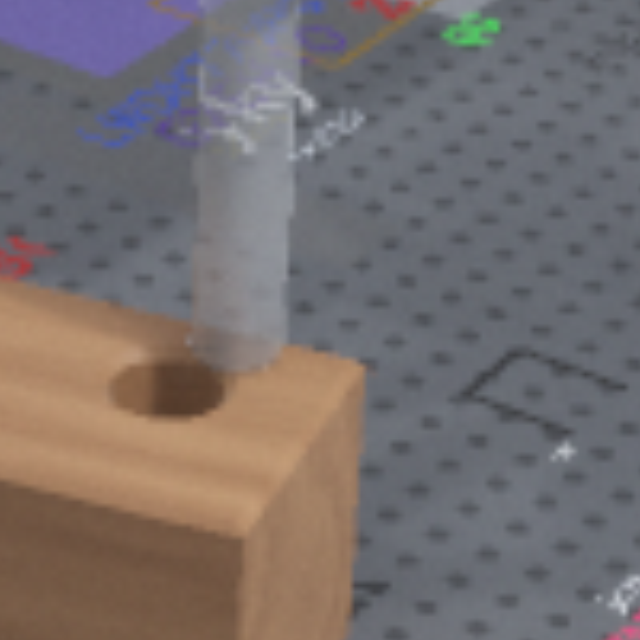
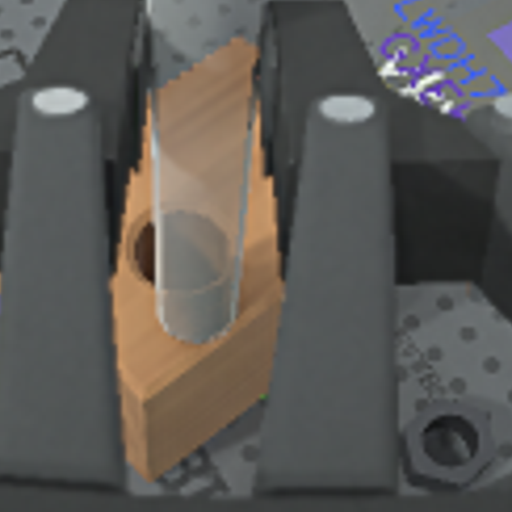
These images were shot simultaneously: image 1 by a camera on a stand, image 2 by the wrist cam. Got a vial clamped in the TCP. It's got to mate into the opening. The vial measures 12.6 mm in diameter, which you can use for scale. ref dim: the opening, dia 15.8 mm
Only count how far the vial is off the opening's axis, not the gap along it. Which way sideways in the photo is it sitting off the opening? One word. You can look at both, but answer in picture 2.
right
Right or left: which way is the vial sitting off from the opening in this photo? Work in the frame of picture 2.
right
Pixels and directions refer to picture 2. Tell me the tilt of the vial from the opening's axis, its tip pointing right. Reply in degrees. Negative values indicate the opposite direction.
0
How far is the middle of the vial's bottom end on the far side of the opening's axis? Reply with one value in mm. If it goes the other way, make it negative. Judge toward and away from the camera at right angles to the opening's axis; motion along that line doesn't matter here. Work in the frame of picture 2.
-11.9
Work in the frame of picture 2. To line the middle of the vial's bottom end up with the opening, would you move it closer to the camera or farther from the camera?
Farther
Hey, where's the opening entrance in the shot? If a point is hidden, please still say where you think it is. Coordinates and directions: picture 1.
x=166, y=382
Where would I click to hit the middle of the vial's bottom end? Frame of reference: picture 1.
x=236, y=352
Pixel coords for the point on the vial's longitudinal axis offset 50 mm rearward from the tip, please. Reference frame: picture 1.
x=250, y=23
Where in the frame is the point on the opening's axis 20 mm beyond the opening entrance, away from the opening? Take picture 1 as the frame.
x=170, y=252
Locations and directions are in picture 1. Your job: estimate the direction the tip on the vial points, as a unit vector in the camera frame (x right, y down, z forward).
[-0.05, 0.85, 0.52]
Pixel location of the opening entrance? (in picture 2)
x=181, y=246
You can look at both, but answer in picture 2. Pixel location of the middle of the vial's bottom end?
x=196, y=310
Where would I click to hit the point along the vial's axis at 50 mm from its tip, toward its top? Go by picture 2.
x=202, y=137
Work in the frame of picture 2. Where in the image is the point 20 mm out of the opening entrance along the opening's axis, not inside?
x=182, y=183
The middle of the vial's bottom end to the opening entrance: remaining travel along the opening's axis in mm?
0.1 mm
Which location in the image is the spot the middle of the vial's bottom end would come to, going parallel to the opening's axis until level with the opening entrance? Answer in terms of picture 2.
x=196, y=310
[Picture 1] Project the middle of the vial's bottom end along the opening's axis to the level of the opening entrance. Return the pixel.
x=236, y=353
